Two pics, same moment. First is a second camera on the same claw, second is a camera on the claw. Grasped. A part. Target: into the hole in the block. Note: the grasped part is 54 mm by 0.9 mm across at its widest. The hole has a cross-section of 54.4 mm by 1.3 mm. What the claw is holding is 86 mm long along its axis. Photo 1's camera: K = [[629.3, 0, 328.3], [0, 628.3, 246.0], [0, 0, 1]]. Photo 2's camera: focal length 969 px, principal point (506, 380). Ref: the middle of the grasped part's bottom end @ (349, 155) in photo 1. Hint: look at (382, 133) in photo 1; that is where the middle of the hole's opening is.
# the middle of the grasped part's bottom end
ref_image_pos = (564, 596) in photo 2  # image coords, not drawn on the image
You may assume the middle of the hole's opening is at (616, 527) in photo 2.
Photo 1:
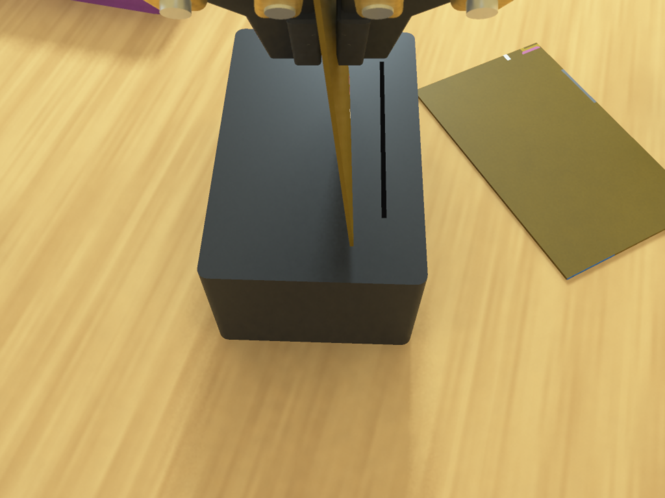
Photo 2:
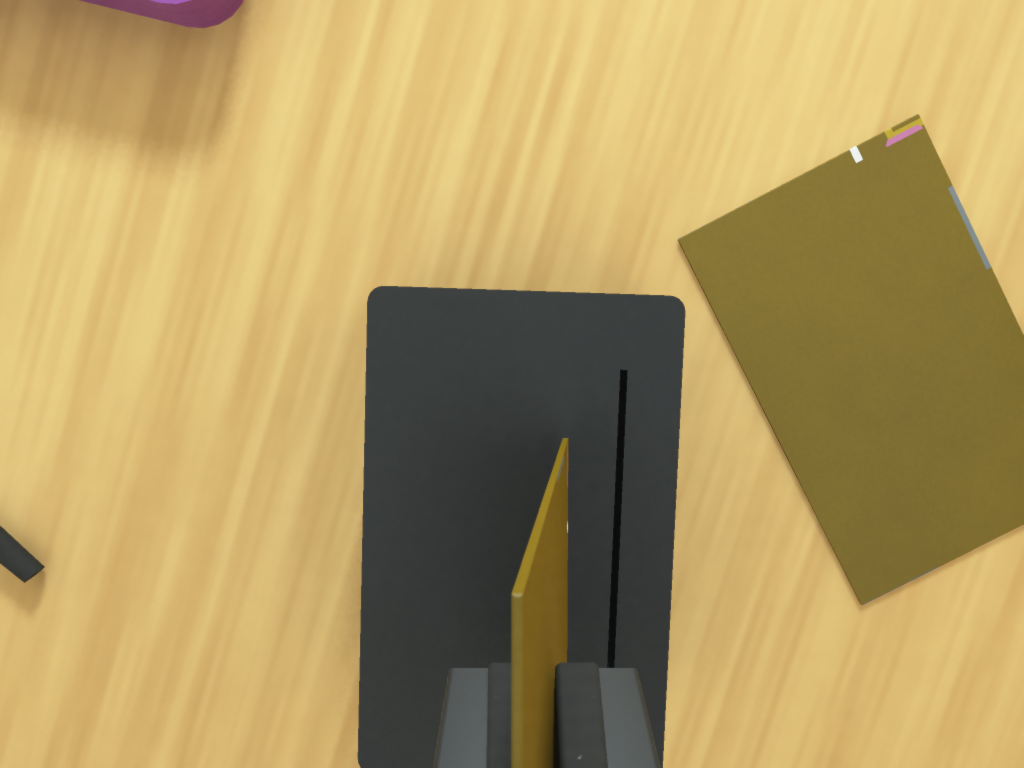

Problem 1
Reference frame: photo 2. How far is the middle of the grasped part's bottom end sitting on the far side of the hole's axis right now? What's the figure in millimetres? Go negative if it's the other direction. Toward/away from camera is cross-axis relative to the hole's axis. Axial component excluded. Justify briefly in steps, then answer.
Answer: Photo 2: tip at (564, 596), hole at (616, 527)
Photo 1: tip at (349, 155), hole at (382, 133)
Let g be the gap along the axis, d the offset away from photo 2's camera, and s the offset to the right in photo 2
s ≈ -12.0 mm
In photo 2 it looks 6.7 mm out along the axis: 0.26 g + 0.96 d + 0.13 s = 6.7
In photo 1 it looks -6.2 mm out along the axis: 0.66 g - 0.68 d + 0.32 s = -6.2
Solving: g = 4.1 mm, d = 7.5 mm
So: 7.5
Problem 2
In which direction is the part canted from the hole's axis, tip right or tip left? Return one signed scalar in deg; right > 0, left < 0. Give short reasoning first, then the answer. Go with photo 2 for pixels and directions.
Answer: Tip at (564, 596)
50 mm back along its center line: (545, 726)
If it were straight, that would be at (590, 729)
The difference has a component of 42.3 px left
At about 8.54 px/mm, that's 42.3 / 8.54 = 5.0 mm
Its back end leans asin(5.0 / 50) = 6° that way, so its tip points right
So: 6
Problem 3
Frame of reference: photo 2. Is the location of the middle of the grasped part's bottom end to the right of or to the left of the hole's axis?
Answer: Left
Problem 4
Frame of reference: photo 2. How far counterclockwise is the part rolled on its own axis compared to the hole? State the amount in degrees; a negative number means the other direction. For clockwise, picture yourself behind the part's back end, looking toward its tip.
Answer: 2
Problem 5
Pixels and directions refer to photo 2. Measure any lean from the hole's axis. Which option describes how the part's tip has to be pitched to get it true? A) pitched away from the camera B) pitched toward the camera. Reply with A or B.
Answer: B
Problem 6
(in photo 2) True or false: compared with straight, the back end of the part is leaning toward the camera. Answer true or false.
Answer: true
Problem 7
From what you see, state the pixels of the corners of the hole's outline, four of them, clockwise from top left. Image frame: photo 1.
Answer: (379, 64), (384, 64), (386, 214), (381, 214)
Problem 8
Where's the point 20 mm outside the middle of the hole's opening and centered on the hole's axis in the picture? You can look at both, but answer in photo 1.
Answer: (389, 77)
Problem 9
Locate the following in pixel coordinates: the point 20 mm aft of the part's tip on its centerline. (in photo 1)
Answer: (343, 98)
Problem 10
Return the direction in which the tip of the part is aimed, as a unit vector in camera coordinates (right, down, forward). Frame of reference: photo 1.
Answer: [0.10, 0.52, 0.85]
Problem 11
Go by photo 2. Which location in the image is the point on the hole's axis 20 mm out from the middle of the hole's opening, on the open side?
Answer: (632, 559)
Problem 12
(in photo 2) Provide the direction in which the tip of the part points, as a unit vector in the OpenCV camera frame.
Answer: [0.10, -0.08, 0.99]
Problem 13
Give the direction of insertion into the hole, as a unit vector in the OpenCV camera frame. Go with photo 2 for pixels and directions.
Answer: [0.00, -0.09, 1.00]
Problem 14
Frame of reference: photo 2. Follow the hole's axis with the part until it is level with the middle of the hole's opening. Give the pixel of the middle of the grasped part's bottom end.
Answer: (563, 589)
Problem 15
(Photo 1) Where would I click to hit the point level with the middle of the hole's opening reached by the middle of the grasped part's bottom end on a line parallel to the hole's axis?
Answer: (349, 165)
